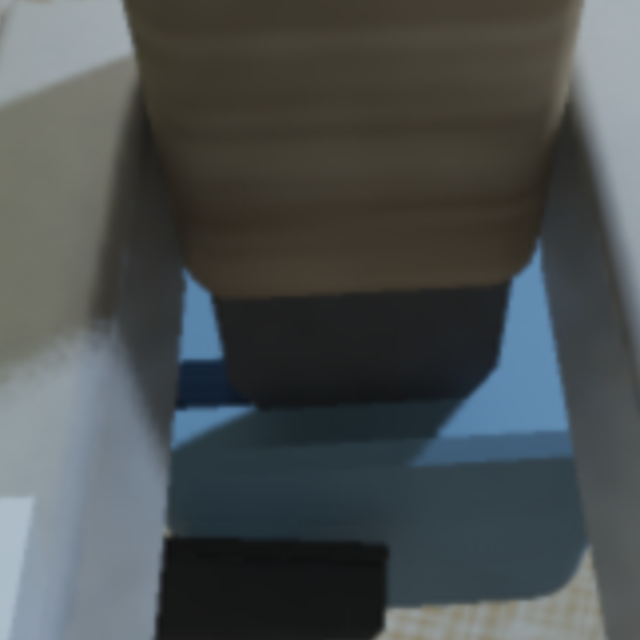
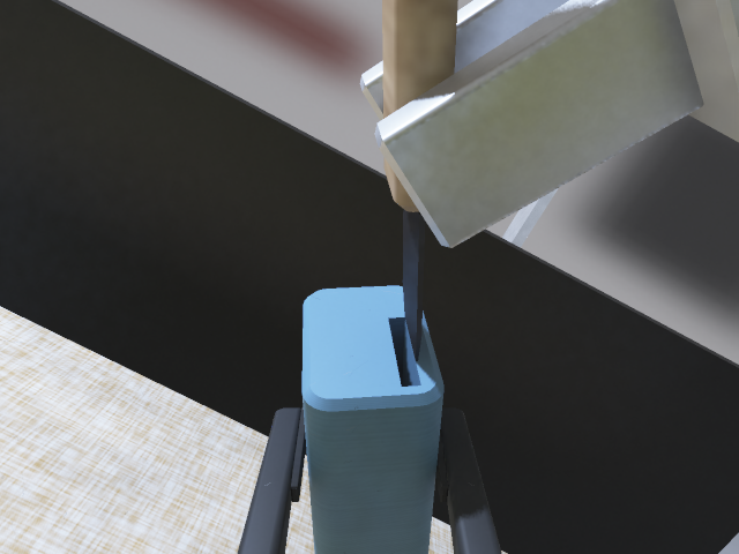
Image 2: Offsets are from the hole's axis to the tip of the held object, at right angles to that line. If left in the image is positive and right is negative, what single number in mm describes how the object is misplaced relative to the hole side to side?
-1.5 mm

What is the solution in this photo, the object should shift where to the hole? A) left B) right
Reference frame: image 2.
A

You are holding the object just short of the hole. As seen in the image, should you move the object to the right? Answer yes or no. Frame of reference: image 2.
No

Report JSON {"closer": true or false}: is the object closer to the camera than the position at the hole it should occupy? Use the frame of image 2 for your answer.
{"closer": false}

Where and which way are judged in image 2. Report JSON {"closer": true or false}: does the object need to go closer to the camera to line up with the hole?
{"closer": true}

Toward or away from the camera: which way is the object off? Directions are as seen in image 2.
Away from the camera
